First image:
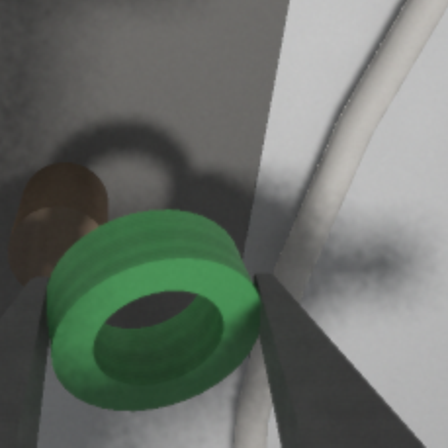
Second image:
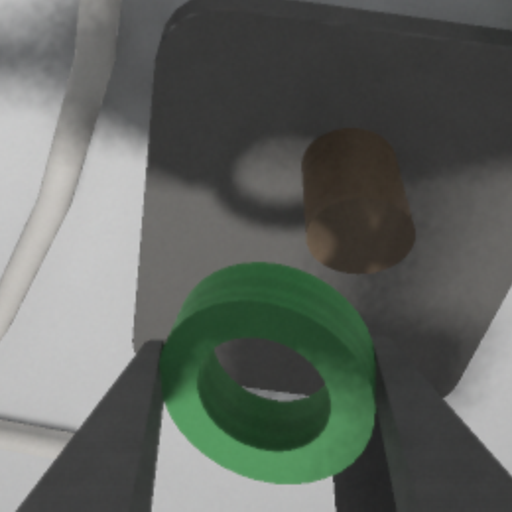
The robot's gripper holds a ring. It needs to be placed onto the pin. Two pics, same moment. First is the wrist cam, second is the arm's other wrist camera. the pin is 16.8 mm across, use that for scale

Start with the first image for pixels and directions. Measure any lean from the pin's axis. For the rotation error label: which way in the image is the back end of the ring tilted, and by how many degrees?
Right, 10°
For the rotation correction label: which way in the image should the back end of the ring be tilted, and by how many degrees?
Left, 10°
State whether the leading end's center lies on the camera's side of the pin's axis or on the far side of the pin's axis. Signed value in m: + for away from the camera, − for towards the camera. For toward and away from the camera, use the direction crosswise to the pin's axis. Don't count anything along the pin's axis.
-0.0056
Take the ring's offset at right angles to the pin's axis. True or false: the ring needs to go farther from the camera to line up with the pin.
True
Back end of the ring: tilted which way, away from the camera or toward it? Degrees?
Away from the camera, 15°
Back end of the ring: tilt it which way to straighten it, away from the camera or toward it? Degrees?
Toward the camera, 15°
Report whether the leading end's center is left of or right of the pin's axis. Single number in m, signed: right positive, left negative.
0.0134
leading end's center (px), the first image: (144, 285)
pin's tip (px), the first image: (58, 253)
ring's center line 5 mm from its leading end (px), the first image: (153, 316)
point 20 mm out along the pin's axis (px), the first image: (45, 340)
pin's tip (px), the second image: (360, 237)
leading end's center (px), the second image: (272, 348)
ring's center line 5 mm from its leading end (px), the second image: (266, 376)
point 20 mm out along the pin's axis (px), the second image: (380, 359)
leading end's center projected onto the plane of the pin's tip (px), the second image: (272, 257)
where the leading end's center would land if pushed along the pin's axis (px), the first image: (139, 224)
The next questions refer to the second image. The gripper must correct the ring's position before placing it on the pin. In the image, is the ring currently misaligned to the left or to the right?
To the left
